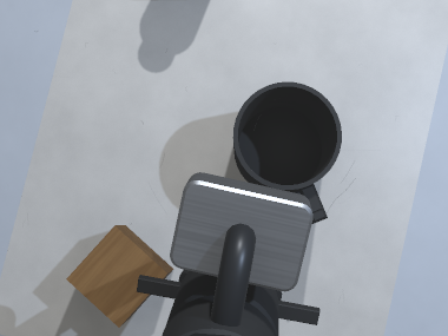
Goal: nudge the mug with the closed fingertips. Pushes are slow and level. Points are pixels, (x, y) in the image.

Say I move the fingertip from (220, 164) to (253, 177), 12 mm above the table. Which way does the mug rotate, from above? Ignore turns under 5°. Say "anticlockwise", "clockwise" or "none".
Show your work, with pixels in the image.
In the image, it goes mostly right.
The center of mass is at (285, 151).
The push's line passes below the center of mass.
Pushing right, below the center of mass, turns it counterclockwise.
Answer: anticlockwise
